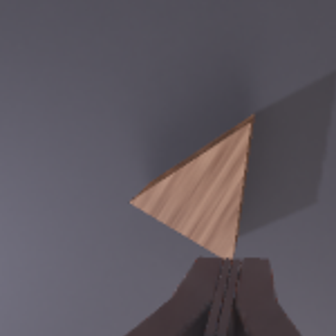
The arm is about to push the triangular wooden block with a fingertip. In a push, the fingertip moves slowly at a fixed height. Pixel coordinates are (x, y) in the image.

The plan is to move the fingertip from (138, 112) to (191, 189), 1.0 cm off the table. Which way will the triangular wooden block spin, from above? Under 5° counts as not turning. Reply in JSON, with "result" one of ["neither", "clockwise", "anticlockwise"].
{"result": "anticlockwise"}
